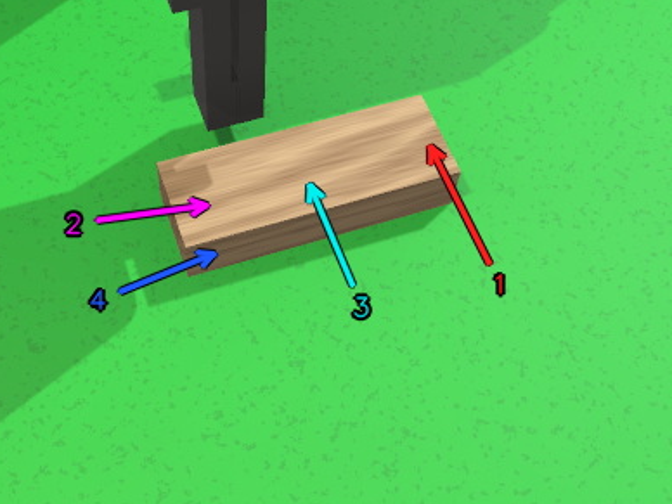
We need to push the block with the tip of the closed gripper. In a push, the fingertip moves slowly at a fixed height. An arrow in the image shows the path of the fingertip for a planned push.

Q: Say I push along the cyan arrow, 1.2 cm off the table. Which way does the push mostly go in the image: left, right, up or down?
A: up

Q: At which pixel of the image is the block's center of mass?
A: (307, 183)

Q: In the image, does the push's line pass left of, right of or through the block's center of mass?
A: Through it

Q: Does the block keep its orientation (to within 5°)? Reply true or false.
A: true
